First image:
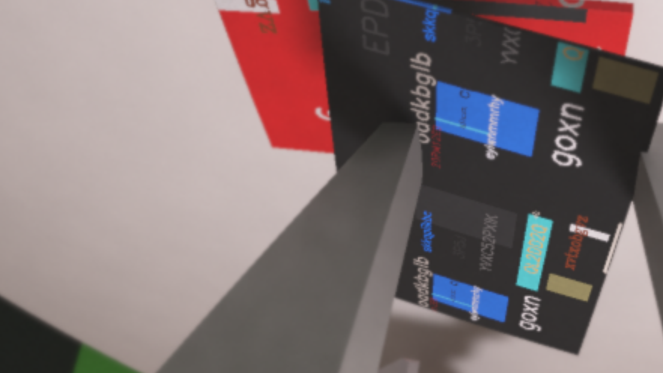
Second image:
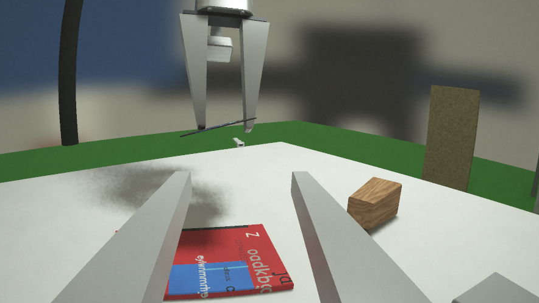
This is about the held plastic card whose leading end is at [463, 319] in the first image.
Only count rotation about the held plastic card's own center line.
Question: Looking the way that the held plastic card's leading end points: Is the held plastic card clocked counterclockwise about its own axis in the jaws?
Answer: no
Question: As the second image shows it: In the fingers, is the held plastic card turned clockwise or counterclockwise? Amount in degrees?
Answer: counterclockwise, 16°
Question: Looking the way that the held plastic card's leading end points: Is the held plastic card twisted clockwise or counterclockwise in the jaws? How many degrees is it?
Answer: clockwise, 16°
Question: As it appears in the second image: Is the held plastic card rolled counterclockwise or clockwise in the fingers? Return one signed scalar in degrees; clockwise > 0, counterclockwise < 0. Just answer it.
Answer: -16
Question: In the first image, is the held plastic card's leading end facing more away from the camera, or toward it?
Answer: away
